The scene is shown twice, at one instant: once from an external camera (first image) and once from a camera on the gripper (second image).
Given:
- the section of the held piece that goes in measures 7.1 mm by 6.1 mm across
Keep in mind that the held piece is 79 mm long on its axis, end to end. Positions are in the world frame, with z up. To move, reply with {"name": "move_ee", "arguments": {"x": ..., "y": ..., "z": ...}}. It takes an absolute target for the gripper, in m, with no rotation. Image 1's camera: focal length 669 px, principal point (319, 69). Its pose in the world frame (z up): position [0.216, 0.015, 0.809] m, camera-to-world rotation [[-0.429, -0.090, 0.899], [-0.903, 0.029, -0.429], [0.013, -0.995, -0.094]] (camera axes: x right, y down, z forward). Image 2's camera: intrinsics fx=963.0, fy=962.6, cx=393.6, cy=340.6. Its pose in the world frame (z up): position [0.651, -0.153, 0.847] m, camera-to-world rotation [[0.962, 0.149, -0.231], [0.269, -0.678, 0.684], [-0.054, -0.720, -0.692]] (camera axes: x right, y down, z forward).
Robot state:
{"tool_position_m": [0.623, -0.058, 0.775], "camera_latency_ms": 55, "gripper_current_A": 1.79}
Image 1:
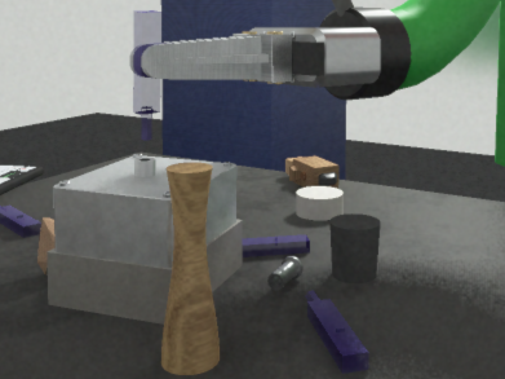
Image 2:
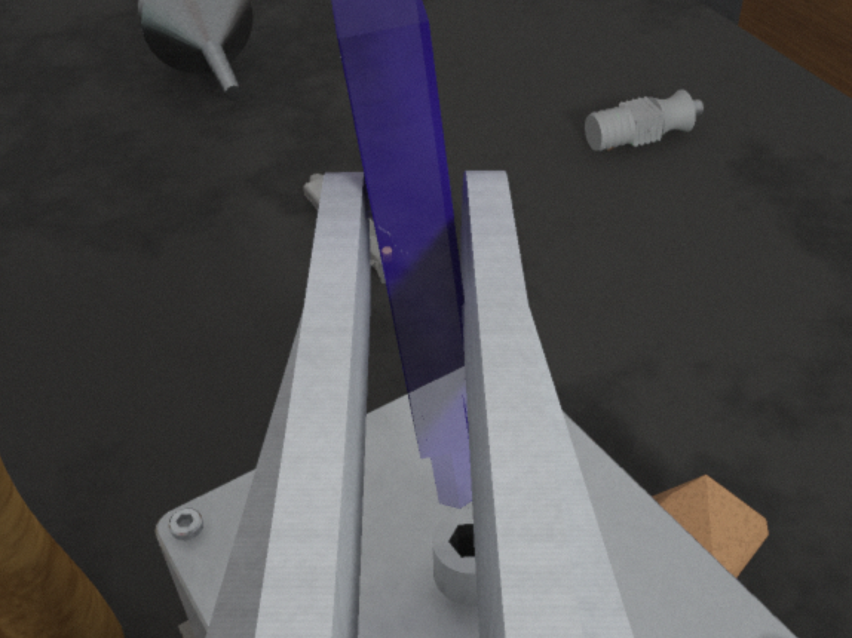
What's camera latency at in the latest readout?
55 ms
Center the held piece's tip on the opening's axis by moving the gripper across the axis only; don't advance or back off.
{"name": "move_ee", "arguments": {"x": 0.625, "y": -0.057, "z": 0.775}}
